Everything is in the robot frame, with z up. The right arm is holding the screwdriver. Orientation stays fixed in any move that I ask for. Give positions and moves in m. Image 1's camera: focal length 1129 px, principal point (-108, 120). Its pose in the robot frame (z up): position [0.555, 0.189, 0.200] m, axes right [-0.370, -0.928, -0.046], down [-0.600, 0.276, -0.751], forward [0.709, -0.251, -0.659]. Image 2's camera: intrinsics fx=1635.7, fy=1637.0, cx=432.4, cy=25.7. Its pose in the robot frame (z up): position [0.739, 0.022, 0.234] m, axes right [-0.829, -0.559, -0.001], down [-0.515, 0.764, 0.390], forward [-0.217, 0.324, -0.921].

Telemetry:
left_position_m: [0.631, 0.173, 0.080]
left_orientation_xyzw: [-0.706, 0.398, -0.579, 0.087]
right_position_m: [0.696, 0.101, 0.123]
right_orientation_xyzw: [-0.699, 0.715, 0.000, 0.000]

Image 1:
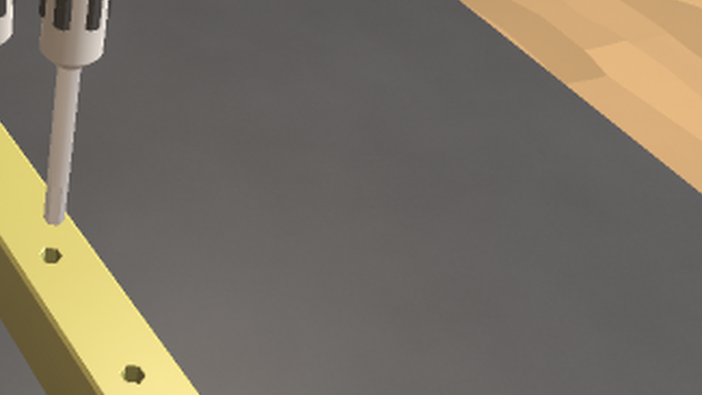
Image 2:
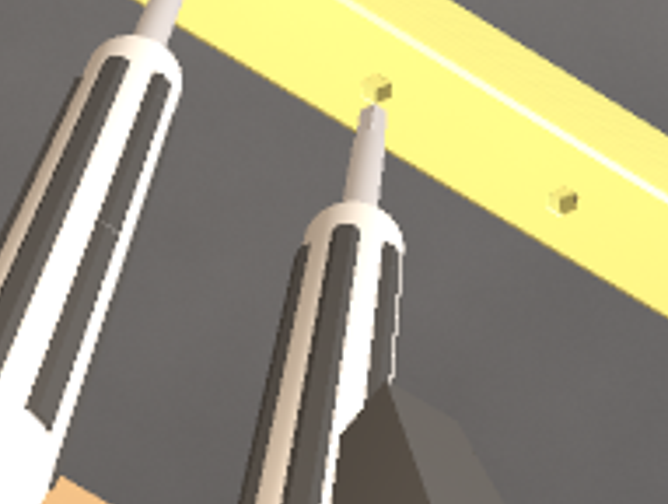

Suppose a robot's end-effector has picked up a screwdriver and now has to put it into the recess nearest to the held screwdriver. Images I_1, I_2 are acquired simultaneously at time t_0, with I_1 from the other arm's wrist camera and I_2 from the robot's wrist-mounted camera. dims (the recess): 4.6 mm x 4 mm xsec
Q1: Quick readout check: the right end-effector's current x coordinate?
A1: 0.696 m
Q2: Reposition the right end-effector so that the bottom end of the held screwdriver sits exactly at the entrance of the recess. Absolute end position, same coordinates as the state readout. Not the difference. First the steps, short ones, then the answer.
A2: Now at [0.696, 0.101, 0.123]
Move by [0.000, 0.000, -0.010]
x: 0.696 + 0.000 = 0.696
y: 0.101 + 0.000 = 0.101
z: 0.123 - 0.010 = 0.113
Answer: [0.696, 0.101, 0.113]
